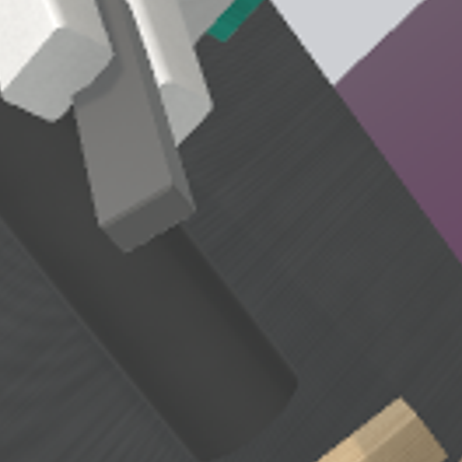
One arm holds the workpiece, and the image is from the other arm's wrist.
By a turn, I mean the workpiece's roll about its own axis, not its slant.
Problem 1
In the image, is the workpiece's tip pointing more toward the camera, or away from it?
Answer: Toward
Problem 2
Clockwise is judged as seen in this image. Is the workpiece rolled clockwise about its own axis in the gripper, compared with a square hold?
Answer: Yes
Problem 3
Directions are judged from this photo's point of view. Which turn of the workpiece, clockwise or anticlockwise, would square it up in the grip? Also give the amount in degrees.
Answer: 21 degrees anticlockwise
